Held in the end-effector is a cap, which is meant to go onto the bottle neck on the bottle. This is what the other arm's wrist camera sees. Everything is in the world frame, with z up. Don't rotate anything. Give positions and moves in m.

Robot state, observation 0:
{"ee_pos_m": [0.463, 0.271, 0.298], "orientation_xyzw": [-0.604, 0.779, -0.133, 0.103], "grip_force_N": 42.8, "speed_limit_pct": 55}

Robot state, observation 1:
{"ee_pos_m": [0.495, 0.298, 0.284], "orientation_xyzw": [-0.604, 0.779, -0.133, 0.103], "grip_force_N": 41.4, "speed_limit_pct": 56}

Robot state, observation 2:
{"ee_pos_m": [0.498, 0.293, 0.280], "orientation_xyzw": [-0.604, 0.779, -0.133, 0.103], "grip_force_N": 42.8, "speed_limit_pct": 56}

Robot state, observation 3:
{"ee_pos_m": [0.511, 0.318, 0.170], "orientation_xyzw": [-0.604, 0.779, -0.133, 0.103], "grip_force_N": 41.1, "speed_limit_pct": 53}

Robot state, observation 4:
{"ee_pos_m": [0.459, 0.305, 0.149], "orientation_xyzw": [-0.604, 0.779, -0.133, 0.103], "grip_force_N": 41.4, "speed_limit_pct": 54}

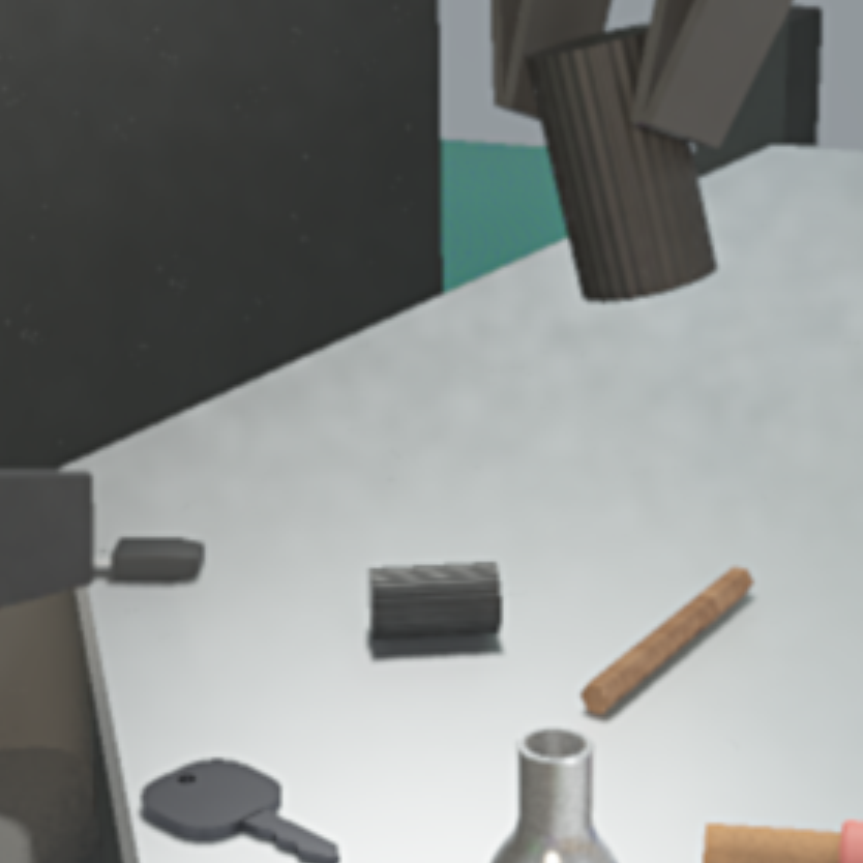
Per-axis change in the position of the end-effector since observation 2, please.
[-0.039, 0.012, -0.131]

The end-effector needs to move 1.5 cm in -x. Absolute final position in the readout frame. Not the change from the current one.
[0.444, 0.305, 0.149]

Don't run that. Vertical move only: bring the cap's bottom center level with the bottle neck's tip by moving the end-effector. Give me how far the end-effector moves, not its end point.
[0.000, 0.000, -0.070]
